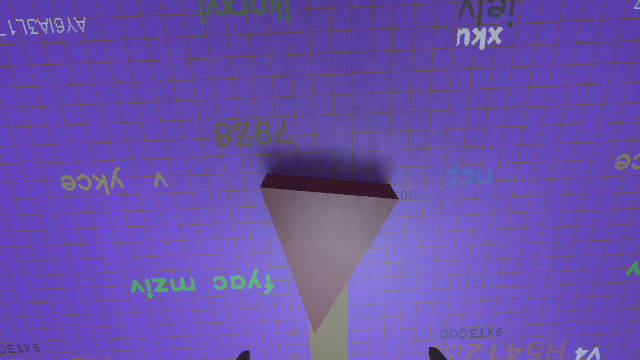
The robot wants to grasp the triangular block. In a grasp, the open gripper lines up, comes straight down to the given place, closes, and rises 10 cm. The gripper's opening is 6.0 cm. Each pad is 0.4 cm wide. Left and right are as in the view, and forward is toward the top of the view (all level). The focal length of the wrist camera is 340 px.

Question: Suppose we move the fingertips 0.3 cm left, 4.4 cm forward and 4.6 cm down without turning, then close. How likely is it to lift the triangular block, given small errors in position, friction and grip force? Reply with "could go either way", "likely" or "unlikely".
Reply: could go either way

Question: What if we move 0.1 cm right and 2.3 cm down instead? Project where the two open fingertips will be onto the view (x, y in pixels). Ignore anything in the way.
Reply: (262, 308) and (413, 305)

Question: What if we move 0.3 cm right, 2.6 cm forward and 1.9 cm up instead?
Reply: (243, 334) and (473, 329)
